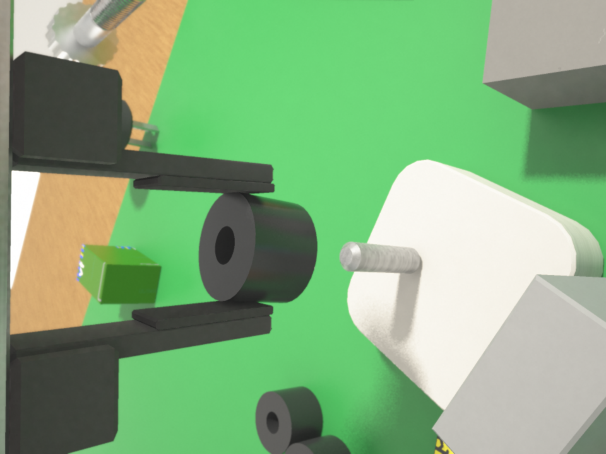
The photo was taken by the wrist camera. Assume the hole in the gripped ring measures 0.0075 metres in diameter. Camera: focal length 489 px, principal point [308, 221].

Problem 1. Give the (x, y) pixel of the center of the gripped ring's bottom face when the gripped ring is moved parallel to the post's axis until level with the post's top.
[345, 256]

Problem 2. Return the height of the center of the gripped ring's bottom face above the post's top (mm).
18.2 mm

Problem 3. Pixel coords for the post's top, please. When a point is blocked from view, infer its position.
[345, 256]

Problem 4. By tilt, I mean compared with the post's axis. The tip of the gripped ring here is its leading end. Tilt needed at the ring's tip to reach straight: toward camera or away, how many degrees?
Away, 2°

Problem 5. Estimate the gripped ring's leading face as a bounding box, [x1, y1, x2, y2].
[257, 202, 318, 303]

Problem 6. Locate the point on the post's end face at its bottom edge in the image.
[345, 265]

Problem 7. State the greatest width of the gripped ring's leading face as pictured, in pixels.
100 px

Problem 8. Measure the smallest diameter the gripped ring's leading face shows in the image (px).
60 px

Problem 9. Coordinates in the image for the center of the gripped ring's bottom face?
[285, 252]

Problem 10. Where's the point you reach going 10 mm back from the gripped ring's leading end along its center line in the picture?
[245, 247]

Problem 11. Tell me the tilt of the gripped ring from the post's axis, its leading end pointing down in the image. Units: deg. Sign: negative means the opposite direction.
2

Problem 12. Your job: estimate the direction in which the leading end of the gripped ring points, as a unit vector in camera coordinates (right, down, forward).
[0.77, 0.13, 0.63]
